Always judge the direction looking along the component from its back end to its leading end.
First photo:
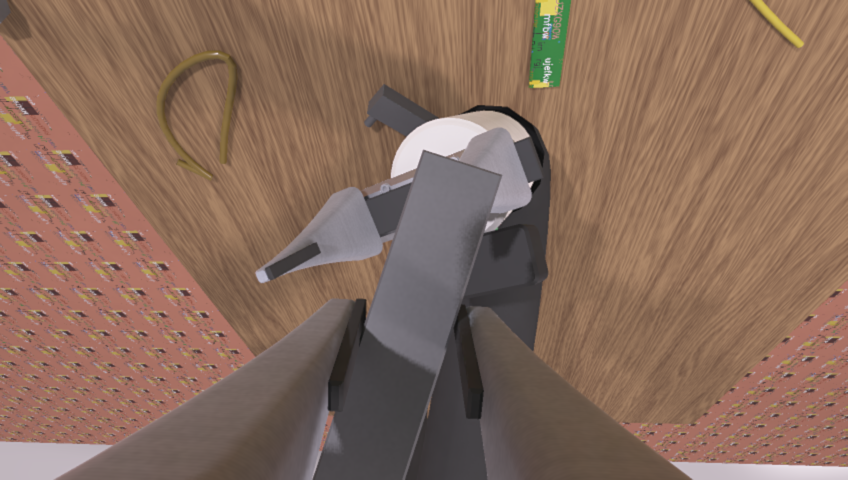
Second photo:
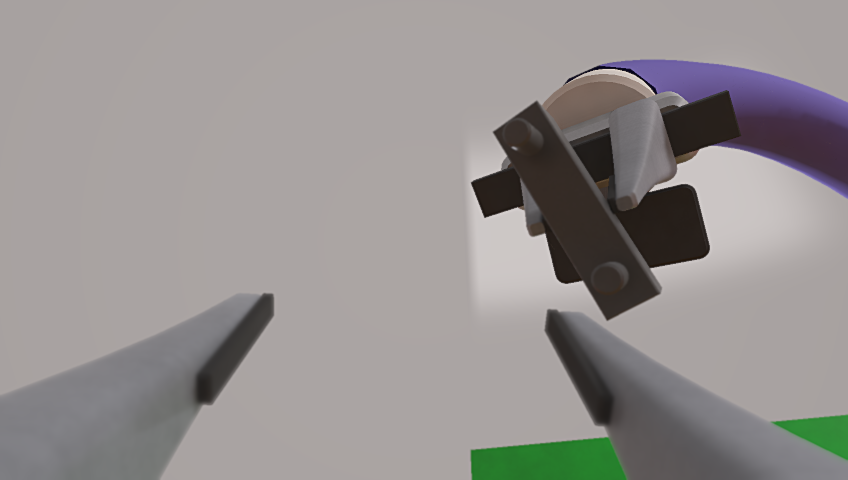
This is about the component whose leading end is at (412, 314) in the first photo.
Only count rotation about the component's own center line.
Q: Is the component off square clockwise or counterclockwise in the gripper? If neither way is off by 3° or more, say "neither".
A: Clockwise

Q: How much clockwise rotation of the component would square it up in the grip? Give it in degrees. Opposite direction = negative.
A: -15

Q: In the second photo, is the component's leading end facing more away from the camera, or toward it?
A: Toward
